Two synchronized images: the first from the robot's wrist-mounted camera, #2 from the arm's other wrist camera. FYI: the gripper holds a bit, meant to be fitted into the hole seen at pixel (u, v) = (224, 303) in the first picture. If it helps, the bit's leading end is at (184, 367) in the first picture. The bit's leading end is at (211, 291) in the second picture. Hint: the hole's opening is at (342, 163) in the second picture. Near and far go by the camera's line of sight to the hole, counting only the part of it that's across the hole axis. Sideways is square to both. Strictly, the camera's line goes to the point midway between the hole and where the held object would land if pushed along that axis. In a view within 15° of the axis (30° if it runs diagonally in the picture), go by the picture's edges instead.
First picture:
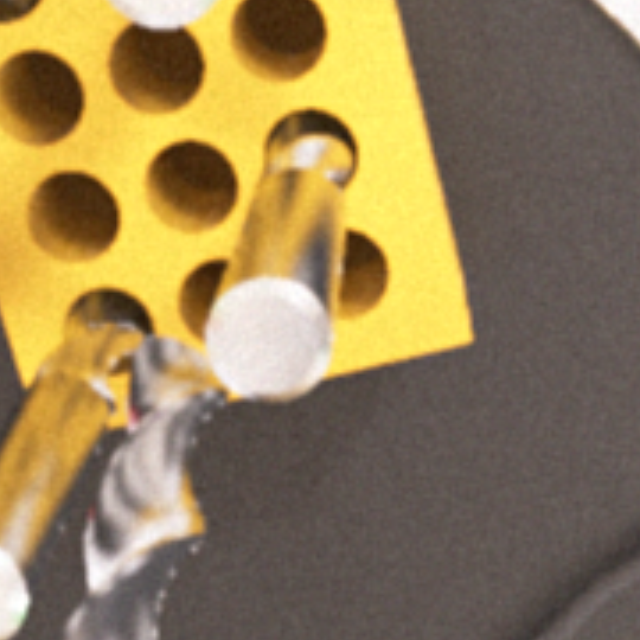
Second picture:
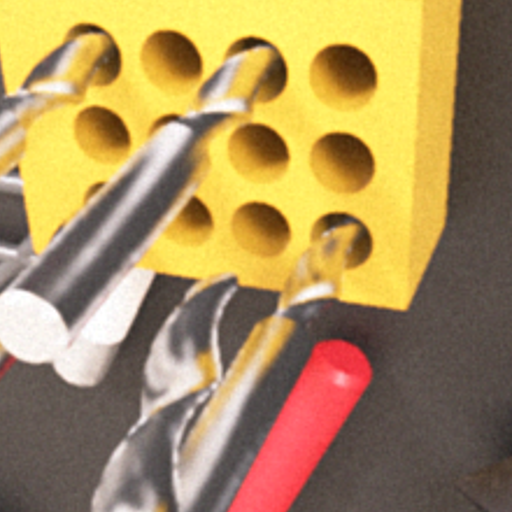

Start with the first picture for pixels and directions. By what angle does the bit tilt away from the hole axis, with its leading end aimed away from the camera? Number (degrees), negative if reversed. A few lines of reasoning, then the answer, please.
Leading end at (184, 367)
30 mm back along its center line: (150, 518)
If it were straight, that would be at (147, 466)
The difference has a component of 50.0 px away from the camera
At about 10.38 px/mm, that's 50.0 / 10.38 = 4.8 mm
Its tail end leans asin(4.8 / 30) = 9° that way, so its leading end points towards the camera
=> -9
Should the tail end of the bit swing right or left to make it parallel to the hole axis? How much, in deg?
3° left
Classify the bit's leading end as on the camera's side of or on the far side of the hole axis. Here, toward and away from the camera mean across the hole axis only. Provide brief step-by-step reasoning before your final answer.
The first picture: leading end at (184, 367), hole at (224, 303)
The second picture: leading end at (211, 291), hole at (342, 163)
Let g be the gap along the axis, d the offset away from the first picture's camera, and s the offset to the right in the first picture
s ≈ -1.9 mm
In the first picture it looks 7.7 mm out along the axis: 0.27 g + 0.96 d + 0.01 s = 7.7
In the second picture it looks 26.2 mm out along the axis: 0.51 g + 0.09 d - 0.86 s = 26.2
Solving: g = 49.2 mm, d = -5.8 mm
=> Camera's side
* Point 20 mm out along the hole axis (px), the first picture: (210, 346)
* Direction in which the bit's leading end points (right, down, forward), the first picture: [0.05, -0.47, 0.88]
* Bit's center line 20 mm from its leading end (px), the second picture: (182, 374)
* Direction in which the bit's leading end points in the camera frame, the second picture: [0.20, -0.64, 0.74]
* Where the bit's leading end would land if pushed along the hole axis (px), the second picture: (309, 150)
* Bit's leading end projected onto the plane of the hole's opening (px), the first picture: (225, 255)
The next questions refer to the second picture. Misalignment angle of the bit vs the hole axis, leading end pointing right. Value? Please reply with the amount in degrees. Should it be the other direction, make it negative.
-9
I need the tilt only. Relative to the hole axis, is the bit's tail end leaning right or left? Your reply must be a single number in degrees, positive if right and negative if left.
9
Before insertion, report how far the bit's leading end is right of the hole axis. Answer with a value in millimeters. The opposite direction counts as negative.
-6.3
